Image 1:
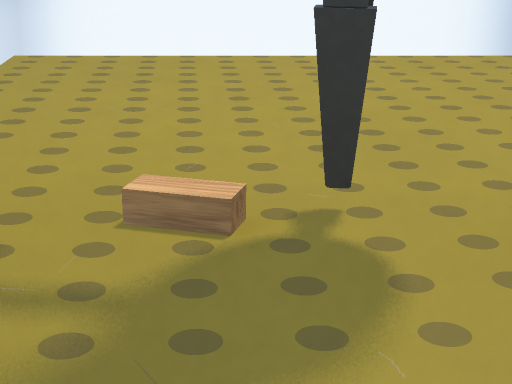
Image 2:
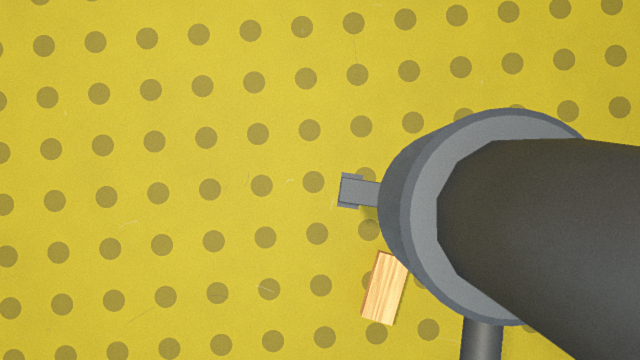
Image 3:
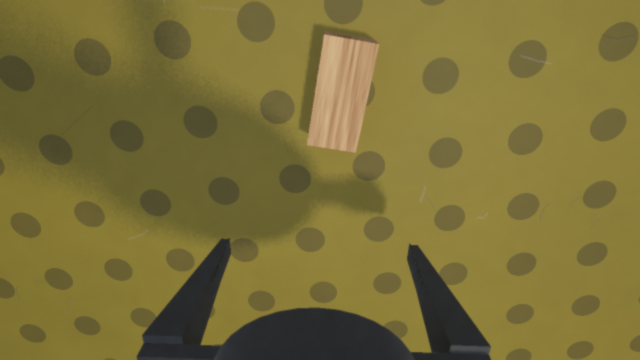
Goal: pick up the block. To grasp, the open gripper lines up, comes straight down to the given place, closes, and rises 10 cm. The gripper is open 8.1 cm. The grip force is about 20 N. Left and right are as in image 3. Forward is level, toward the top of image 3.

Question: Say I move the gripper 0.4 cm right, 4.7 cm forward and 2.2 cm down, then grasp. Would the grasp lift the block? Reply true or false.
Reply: true
